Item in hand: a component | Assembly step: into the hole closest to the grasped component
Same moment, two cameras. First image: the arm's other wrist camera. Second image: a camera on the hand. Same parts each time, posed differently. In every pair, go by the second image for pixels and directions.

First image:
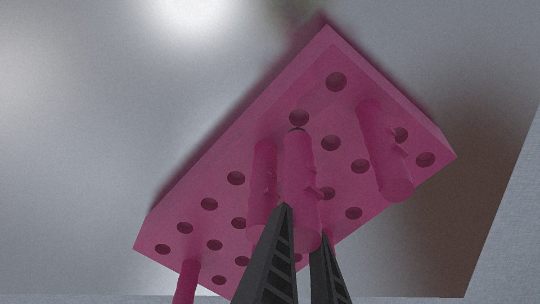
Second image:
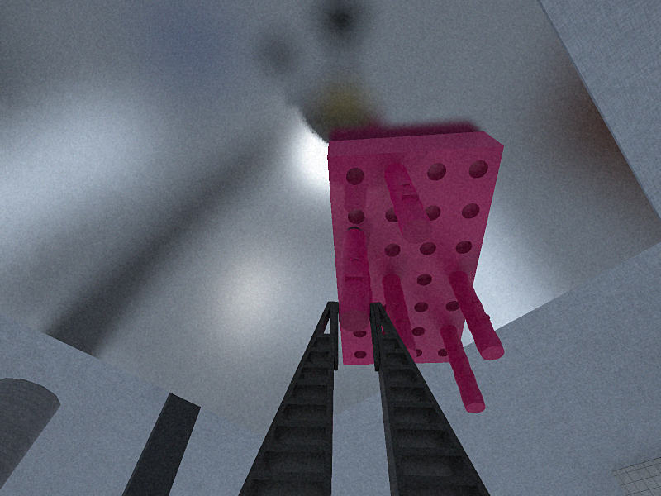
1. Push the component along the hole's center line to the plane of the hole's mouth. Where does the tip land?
(352, 216)

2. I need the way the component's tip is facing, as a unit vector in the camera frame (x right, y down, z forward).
[0.06, -0.53, 0.84]

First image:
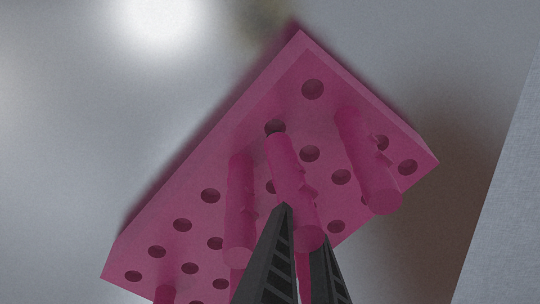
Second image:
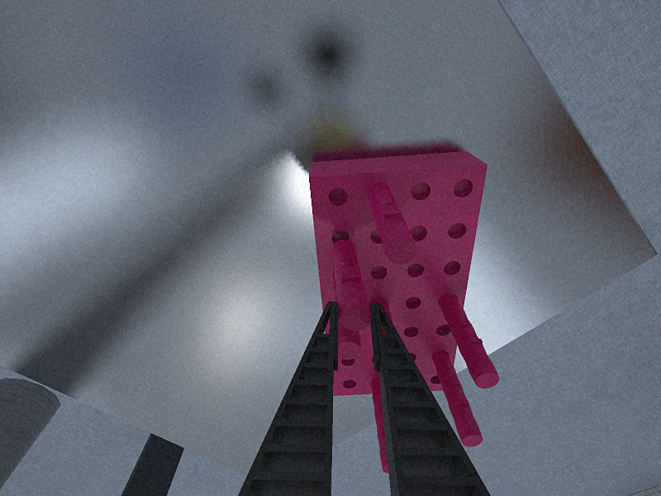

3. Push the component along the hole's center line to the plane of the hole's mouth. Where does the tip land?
(342, 240)

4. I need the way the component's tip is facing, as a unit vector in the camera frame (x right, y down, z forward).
[-0.04, -0.42, 0.91]

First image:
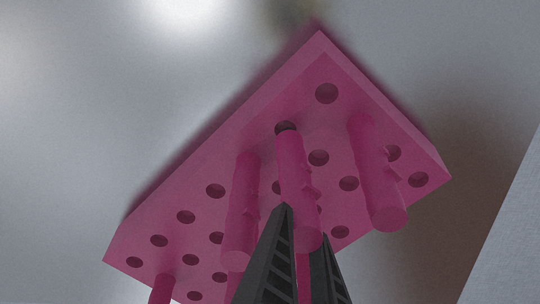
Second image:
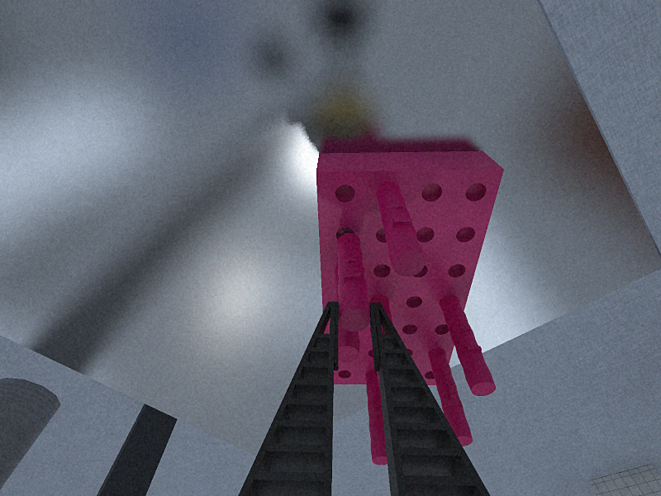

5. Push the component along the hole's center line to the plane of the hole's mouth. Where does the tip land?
(348, 235)

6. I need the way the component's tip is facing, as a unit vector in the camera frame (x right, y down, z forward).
[0.01, -0.49, 0.87]

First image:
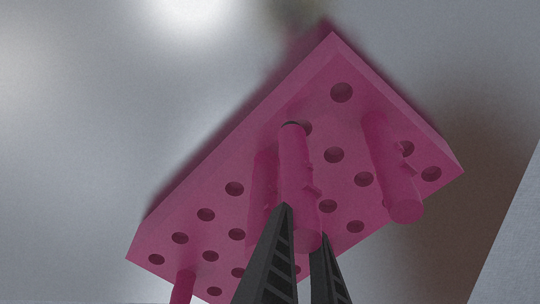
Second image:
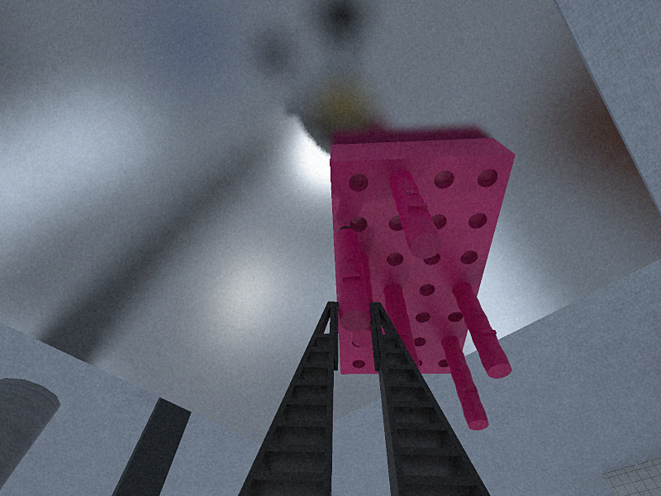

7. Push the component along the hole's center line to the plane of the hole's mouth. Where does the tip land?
(345, 224)

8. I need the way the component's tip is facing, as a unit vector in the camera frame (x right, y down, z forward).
[-0.02, -0.54, 0.84]
